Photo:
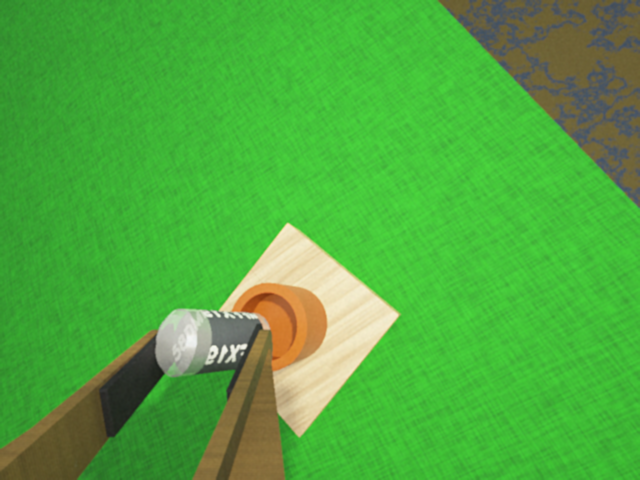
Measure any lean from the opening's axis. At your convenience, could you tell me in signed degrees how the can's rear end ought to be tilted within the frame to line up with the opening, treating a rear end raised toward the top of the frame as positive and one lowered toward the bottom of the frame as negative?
-6°

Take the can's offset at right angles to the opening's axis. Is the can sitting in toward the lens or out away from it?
out

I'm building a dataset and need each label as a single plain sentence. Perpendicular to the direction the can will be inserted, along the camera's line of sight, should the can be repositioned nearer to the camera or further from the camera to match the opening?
It should be repositioned nearer to the camera.

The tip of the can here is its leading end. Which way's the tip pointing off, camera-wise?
Toward the camera.

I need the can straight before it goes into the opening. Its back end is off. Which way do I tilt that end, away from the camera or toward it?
Toward the camera.

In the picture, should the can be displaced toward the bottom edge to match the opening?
No
